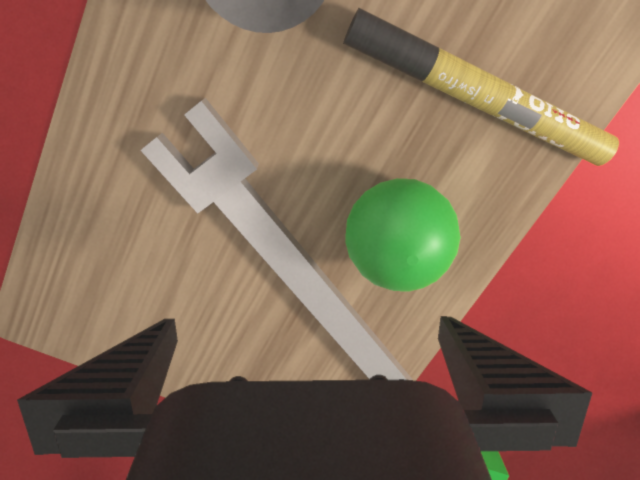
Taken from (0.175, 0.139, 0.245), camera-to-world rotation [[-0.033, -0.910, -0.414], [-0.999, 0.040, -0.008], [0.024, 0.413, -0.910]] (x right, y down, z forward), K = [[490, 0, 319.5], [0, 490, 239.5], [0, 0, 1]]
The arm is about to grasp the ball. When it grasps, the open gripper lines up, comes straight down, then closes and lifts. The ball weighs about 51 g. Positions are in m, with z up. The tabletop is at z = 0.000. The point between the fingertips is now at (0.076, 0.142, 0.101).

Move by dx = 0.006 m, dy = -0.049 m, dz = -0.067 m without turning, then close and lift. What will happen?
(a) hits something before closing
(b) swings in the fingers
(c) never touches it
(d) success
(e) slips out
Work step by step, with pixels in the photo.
Open fingertips: (314, 231) and (508, 230)
Their height above the table: 0.034 m
Way in: clear.
The fingers overlap it by 0.021 m from their tips.
Width at the pads: 0.052 m
Once gripped, the pads press on it about 10° from head-on.
Weight: about 51 g
Center of mass: (401, 235), 0.005 m horizontally from the middle of where it's gripped
The pads can hold that.
Answer: d
